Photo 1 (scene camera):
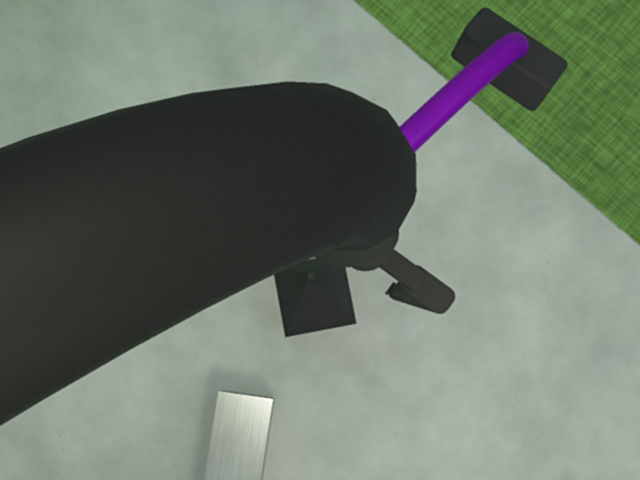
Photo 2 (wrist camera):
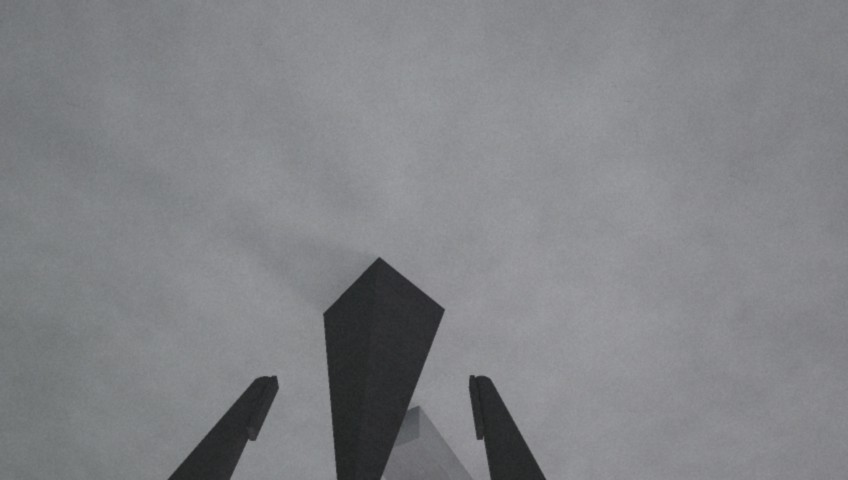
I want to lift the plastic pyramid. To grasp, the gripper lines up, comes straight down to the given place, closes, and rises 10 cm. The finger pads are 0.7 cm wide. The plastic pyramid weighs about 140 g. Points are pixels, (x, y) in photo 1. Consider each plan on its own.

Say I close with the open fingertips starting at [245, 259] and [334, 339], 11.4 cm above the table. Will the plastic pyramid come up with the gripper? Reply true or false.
false

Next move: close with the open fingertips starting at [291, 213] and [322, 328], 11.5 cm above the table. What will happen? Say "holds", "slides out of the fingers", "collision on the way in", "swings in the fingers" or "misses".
holds

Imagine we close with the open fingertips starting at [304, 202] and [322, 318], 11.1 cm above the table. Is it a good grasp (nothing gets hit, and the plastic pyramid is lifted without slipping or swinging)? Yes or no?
Yes

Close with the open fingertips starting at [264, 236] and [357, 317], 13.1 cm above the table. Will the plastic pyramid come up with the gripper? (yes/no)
yes

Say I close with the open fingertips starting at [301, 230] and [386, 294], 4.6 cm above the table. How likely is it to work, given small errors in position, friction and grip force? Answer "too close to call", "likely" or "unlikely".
unlikely

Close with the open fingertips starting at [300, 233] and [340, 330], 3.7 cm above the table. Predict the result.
It's held firmly, and lifts cleanly.

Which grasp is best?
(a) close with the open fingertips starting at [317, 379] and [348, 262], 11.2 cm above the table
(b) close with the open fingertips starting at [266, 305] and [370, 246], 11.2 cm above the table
(b)
